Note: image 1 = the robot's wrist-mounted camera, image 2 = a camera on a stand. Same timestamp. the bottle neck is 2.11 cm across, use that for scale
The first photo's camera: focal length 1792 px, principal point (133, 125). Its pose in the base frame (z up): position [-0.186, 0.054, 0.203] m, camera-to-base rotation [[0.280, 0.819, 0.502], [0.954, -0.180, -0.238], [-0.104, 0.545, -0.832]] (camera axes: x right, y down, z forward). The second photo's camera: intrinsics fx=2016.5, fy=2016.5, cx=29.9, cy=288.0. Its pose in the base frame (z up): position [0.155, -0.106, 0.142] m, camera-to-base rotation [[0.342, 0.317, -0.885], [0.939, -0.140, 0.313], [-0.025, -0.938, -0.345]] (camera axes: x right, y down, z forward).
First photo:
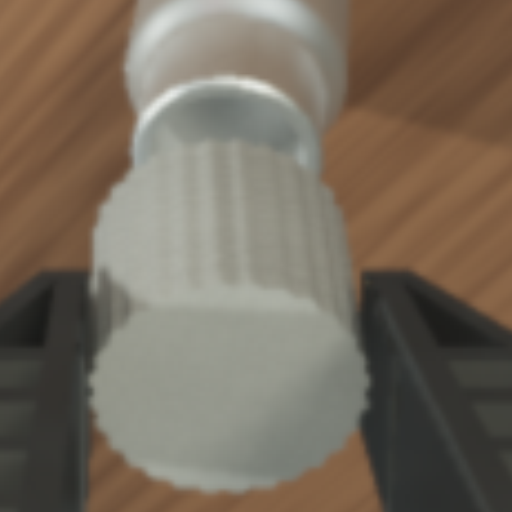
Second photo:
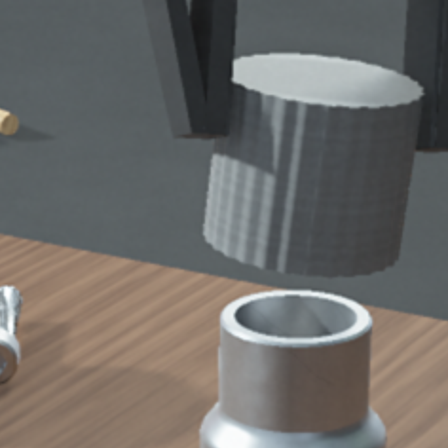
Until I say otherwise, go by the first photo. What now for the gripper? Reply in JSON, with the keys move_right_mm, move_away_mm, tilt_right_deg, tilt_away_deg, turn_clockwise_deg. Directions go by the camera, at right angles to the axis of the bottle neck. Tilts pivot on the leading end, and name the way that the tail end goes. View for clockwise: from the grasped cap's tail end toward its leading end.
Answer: {"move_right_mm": -0.2, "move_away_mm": -2.5, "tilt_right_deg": -6, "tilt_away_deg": 0, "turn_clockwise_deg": 0}
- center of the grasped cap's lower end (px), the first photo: (219, 243)
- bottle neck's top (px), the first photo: (226, 161)
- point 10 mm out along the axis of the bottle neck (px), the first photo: (221, 215)
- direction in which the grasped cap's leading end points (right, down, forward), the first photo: [0.00, -0.56, 0.83]
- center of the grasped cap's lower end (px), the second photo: (300, 243)
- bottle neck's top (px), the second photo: (295, 316)
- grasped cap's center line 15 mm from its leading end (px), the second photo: (315, 137)
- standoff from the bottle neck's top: 11.6 mm
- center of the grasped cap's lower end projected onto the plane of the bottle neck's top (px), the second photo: (299, 322)
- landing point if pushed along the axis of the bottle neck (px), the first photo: (226, 180)

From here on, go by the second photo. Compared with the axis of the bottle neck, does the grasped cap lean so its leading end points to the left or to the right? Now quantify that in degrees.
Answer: 6° left

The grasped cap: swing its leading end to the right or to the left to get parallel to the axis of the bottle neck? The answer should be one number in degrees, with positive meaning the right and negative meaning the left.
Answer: 6

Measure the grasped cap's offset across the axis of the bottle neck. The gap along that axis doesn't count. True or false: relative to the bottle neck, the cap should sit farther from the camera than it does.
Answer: True

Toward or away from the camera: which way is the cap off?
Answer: Toward the camera
